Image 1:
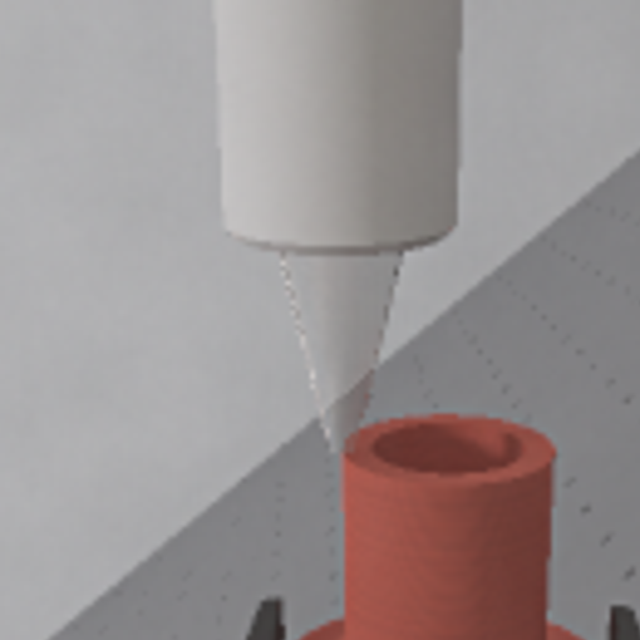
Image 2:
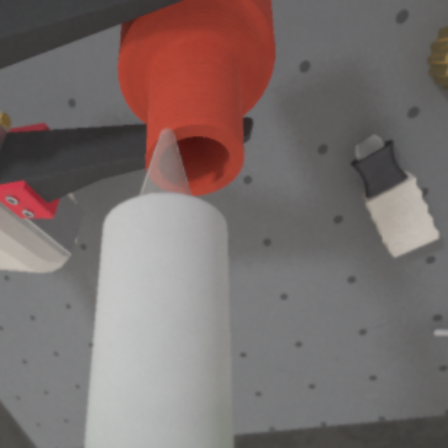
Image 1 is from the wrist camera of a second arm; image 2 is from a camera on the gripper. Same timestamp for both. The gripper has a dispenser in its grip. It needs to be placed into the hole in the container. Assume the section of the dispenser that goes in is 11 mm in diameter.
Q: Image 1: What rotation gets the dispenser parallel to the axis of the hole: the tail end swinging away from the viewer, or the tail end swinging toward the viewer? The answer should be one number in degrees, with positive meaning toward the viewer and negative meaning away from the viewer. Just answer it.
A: 0.0
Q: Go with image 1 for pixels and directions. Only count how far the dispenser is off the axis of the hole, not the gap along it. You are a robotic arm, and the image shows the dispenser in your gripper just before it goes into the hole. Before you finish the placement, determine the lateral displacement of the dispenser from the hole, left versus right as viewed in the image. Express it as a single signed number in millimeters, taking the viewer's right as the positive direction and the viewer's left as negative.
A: -9.3 mm
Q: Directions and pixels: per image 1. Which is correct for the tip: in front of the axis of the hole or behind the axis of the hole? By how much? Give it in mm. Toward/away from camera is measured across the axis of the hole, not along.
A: In front, 1.7 mm
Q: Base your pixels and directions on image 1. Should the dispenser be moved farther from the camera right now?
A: Yes
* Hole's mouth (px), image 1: (448, 447)
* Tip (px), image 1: (342, 449)
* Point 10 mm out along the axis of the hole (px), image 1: (450, 336)
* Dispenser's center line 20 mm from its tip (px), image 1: (340, 218)
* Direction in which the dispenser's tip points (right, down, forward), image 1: [0.01, 0.92, 0.39]
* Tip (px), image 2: (167, 133)
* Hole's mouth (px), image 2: (193, 164)
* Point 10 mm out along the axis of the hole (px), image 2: (193, 209)
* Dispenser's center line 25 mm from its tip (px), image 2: (163, 263)
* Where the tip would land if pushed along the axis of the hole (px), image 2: (167, 131)
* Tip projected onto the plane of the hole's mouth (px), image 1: (342, 453)
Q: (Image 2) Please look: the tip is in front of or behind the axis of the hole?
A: In front
